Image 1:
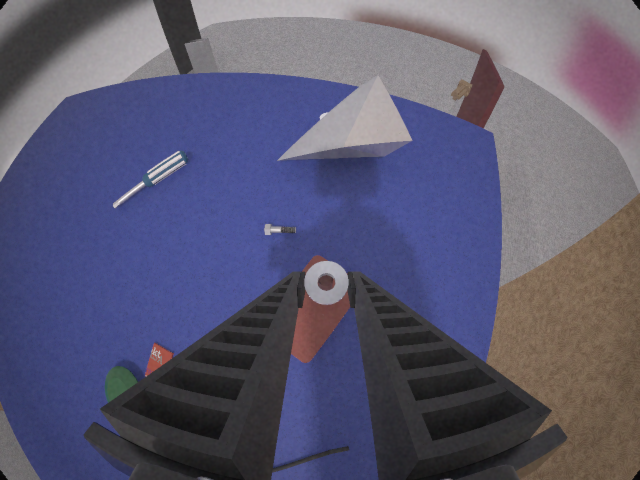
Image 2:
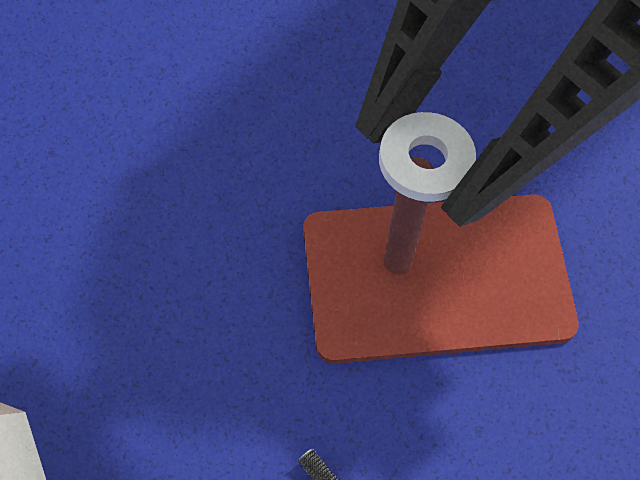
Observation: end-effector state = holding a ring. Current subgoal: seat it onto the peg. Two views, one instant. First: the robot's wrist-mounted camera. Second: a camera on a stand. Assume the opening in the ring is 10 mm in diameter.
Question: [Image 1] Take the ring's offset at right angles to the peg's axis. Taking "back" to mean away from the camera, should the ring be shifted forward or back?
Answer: back
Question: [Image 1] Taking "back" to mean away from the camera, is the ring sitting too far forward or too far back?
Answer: too far forward
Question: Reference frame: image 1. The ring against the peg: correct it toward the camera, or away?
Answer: away
